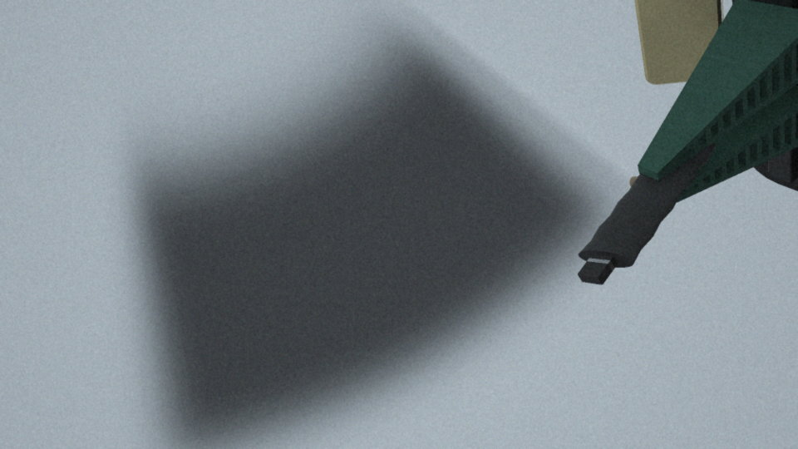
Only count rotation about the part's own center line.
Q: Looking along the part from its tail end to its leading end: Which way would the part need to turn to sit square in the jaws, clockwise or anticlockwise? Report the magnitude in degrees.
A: Anticlockwise, 18°
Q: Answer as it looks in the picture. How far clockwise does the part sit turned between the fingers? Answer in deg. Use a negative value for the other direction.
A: -18
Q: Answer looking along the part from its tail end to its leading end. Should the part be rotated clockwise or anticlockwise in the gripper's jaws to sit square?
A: Anticlockwise
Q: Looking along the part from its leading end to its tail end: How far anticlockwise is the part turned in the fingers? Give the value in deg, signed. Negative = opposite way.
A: 18
